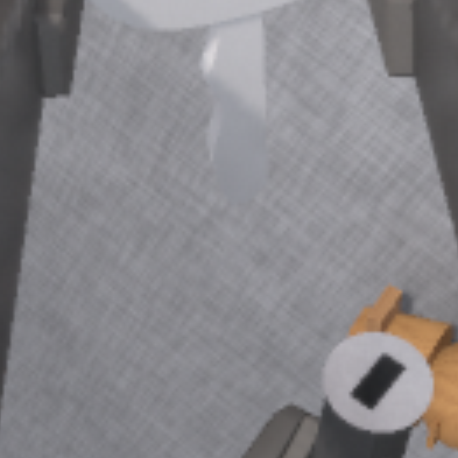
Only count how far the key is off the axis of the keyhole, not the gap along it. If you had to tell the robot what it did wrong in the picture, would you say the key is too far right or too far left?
I'd say it's too far left.
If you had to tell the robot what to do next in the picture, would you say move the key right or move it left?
I'd say move it right.
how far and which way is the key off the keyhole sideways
18.1 mm left
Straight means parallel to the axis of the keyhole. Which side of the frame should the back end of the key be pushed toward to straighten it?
Right
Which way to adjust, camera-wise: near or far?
Near.
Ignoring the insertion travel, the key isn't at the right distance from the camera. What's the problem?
It's too far from the camera.
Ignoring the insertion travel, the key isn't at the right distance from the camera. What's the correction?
Bring it closer to the camera.
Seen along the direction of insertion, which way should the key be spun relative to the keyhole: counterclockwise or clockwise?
It should be spun counterclockwise.
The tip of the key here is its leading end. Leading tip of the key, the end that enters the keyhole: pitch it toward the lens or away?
Toward the lens
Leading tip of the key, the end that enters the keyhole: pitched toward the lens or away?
Away
